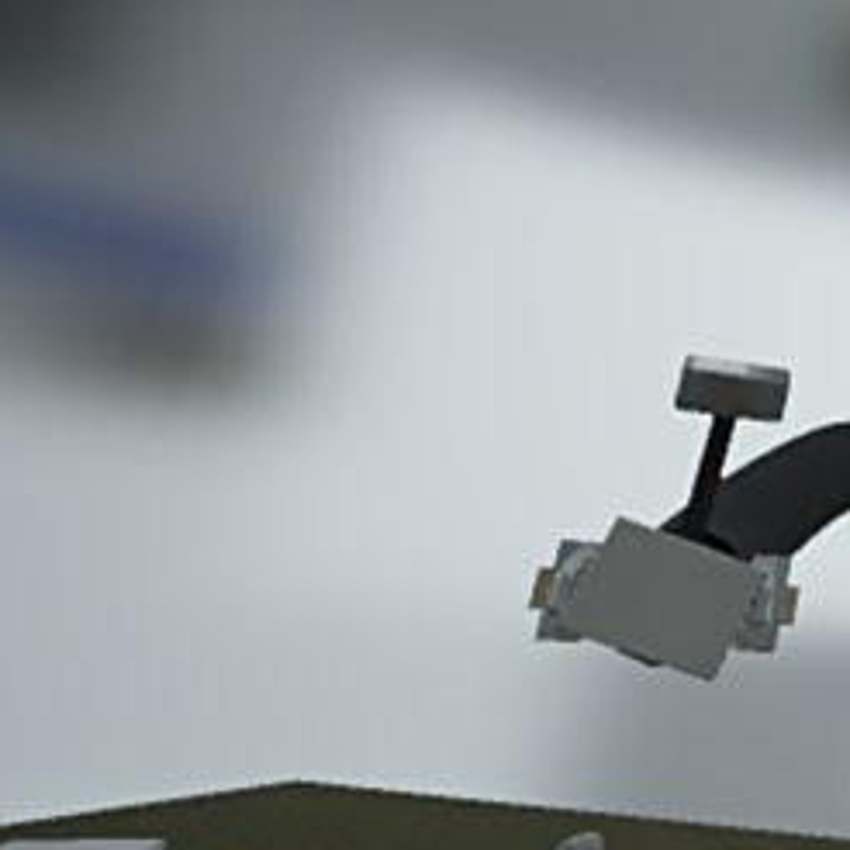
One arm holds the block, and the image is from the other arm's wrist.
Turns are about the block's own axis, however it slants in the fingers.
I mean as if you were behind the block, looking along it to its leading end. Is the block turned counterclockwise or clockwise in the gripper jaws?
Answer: Counterclockwise
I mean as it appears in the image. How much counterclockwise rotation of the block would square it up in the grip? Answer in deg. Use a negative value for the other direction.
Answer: 16
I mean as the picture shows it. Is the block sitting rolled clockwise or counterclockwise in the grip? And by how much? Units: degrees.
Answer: Clockwise, 16°
